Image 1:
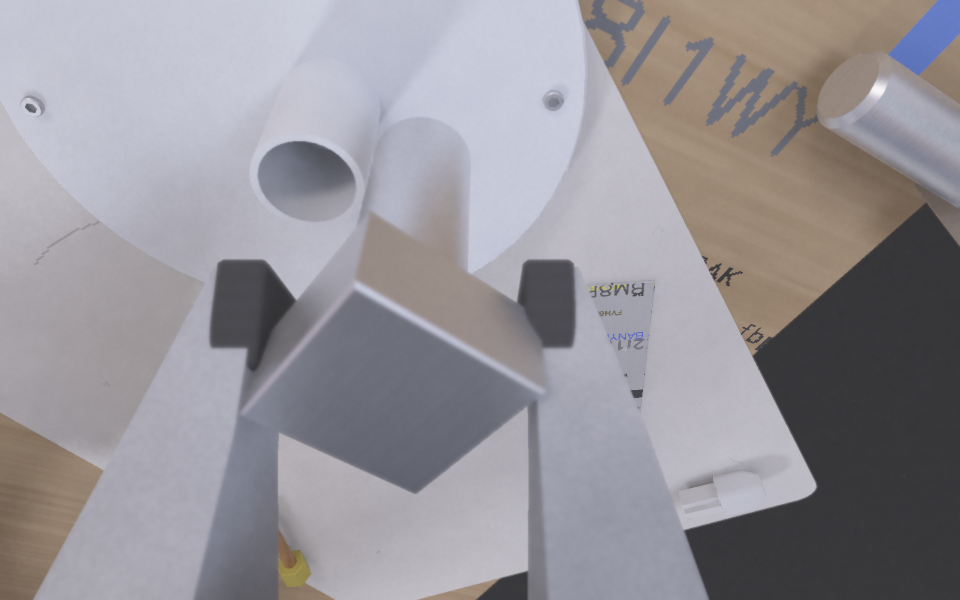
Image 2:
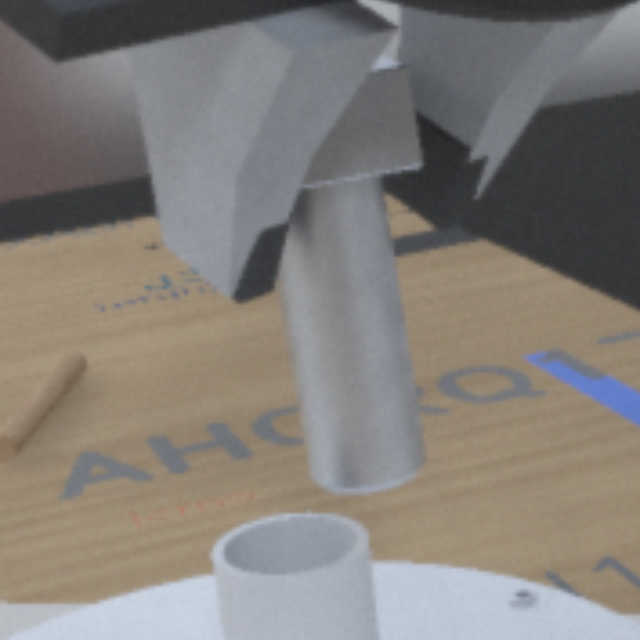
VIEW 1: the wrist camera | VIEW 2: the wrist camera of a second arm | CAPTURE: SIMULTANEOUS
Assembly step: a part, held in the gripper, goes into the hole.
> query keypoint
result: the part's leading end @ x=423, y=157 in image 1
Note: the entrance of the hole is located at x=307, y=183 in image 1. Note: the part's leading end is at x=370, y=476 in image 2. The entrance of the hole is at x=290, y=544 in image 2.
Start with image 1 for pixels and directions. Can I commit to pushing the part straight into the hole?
No. Swing the part's back end 4.2° to the far side, pivoting on its leading end. Shift the part 21 mm left and 13 mm to the far side. Then push it straight in.
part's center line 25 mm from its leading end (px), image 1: x=413, y=230
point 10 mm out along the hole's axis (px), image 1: x=298, y=213
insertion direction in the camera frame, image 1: [0.00, -0.70, 0.72]
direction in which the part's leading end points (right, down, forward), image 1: [0.00, -0.64, 0.77]
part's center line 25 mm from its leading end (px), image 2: x=344, y=322
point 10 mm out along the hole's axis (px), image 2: x=282, y=480
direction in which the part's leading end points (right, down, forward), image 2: [0.17, 0.96, 0.22]
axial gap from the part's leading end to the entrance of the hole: 1 mm
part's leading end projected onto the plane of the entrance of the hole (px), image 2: x=370, y=480
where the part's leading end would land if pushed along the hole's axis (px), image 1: x=423, y=155
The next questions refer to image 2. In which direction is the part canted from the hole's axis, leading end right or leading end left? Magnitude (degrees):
3.2° right
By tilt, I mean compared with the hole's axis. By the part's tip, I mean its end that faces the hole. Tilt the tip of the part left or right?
Left
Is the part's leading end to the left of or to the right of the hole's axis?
right
